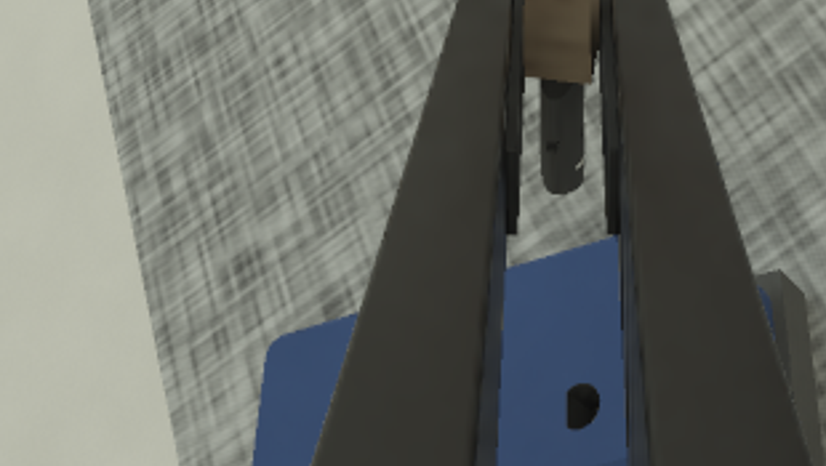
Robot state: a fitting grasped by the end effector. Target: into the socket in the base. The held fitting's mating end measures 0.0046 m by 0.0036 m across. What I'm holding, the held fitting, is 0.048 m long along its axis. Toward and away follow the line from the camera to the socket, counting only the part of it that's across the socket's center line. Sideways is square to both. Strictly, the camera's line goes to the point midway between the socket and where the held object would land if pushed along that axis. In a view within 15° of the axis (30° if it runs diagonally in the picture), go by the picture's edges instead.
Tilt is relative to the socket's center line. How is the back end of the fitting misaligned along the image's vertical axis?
Tilted up
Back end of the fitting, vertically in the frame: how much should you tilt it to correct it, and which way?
22.7°, down
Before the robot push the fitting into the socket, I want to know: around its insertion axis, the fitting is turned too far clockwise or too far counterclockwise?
Too far clockwise
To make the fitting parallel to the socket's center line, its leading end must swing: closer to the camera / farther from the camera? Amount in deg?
20.2° closer
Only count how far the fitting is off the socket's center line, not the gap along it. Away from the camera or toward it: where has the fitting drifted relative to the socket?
Toward it
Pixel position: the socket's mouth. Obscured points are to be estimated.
(579, 406)
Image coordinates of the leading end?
(562, 176)
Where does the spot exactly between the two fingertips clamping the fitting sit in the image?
(562, 8)
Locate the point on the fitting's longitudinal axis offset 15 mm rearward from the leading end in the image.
(562, 92)
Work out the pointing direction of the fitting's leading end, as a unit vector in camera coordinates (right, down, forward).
[0.00, 0.70, 0.71]
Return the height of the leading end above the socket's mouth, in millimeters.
27.2
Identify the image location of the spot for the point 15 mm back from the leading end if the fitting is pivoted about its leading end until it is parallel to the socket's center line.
(487, 107)
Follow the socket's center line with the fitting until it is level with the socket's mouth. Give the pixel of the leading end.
(678, 284)
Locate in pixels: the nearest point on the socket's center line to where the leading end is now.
(450, 309)
